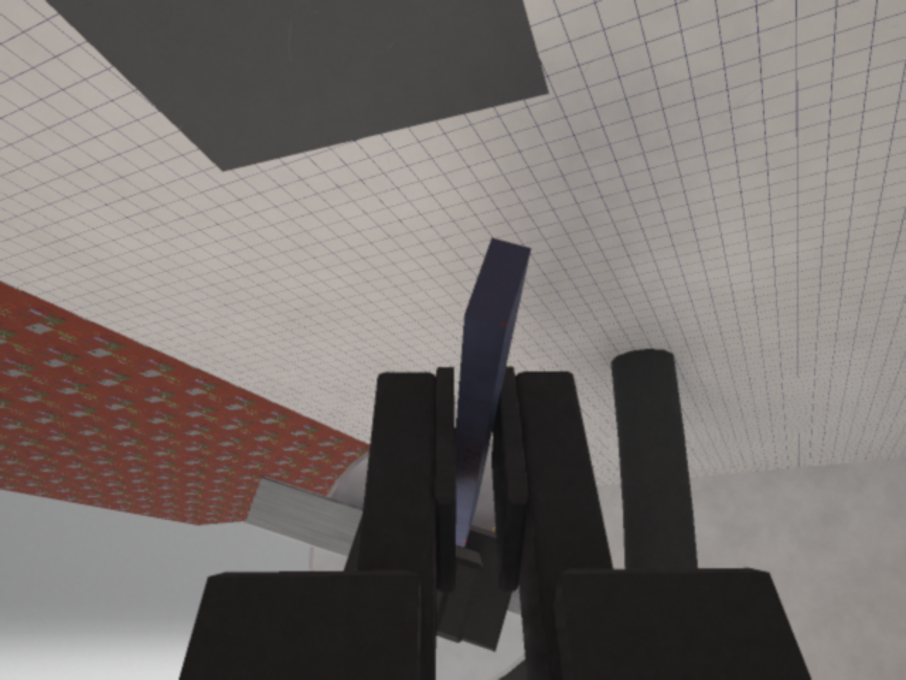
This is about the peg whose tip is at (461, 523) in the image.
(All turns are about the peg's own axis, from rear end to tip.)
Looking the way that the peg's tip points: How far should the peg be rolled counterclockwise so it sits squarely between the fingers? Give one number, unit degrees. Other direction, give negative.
18

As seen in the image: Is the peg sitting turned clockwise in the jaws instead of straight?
yes
